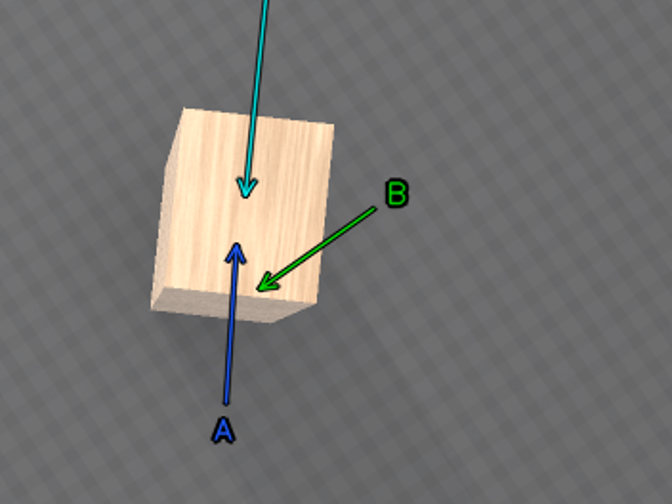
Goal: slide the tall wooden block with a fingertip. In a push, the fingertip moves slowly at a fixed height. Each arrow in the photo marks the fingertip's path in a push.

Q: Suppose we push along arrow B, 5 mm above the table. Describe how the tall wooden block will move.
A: It slides, and turns clockwise by about 20° (seen from above).

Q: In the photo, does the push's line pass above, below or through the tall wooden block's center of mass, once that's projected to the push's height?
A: Below it

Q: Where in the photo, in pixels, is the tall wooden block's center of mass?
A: (232, 227)

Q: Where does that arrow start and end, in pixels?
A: From (373, 208) to (260, 288)
